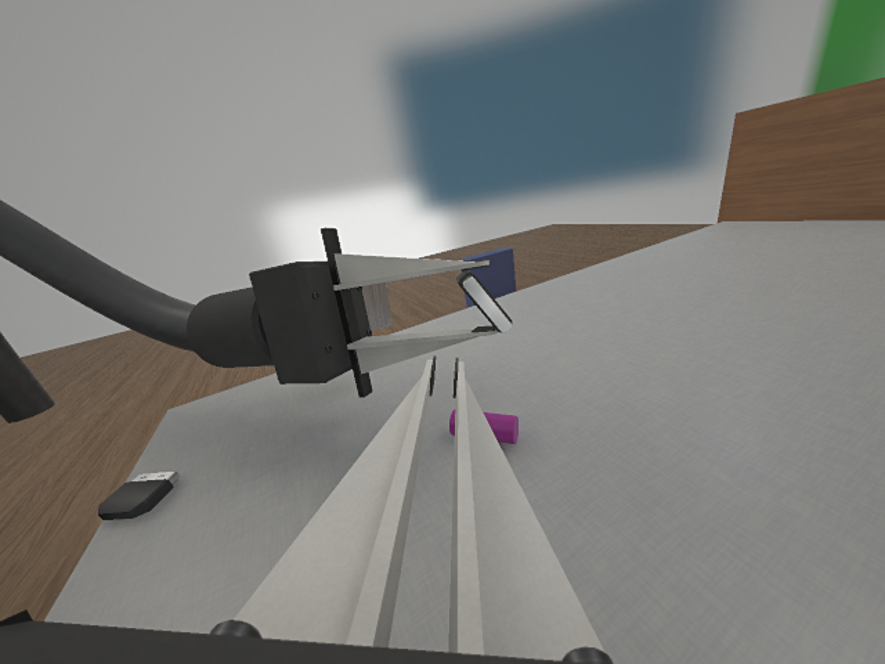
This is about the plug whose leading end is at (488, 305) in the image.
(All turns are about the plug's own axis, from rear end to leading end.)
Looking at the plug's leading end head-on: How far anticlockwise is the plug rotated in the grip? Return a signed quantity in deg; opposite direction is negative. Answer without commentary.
31
